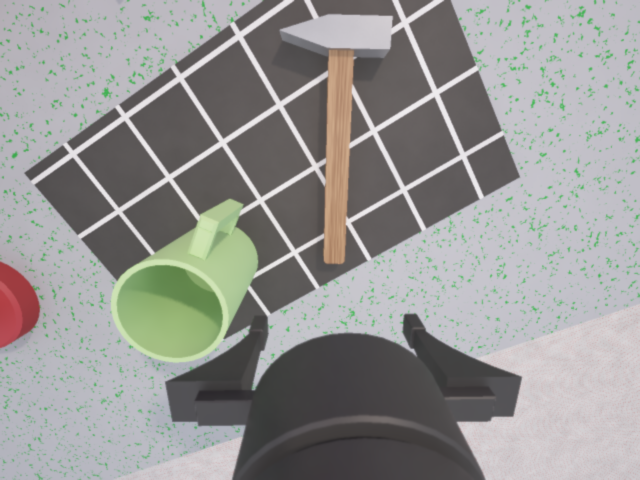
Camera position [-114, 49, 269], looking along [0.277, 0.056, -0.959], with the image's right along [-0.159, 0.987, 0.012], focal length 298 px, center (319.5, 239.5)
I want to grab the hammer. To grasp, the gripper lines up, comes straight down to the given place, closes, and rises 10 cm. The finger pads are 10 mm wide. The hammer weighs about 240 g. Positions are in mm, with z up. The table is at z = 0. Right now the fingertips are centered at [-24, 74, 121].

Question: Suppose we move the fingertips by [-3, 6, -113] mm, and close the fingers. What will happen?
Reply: It swings in the fingers, since they grip too far from its center of mass.
